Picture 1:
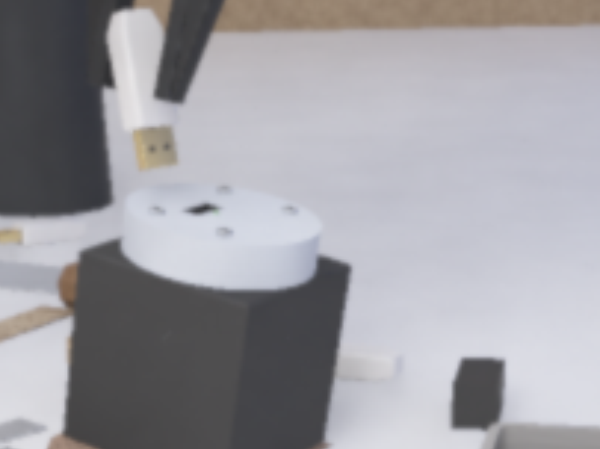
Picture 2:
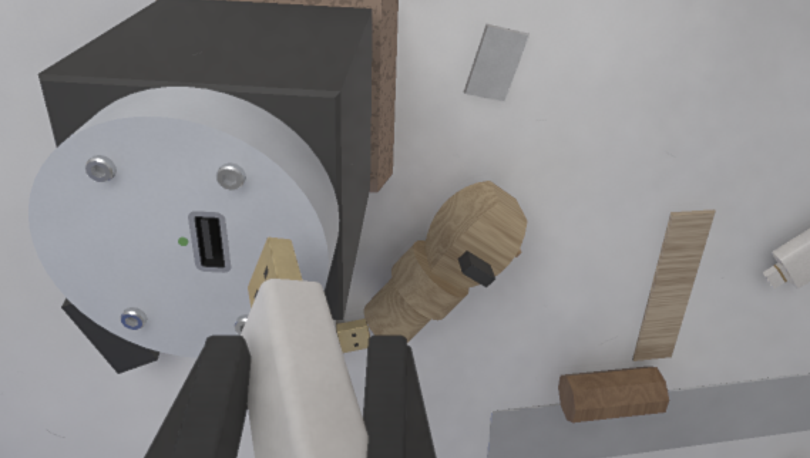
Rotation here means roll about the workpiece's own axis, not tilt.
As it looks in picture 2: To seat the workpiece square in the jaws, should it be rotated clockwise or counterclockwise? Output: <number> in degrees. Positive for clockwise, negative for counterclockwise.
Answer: -25.3

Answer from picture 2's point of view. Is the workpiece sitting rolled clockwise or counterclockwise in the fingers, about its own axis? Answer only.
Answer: Clockwise

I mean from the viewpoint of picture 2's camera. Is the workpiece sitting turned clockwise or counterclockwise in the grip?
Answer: Clockwise

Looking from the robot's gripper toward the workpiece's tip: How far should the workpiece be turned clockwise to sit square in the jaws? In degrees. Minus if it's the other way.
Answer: -25.3

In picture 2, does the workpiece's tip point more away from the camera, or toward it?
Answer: Away
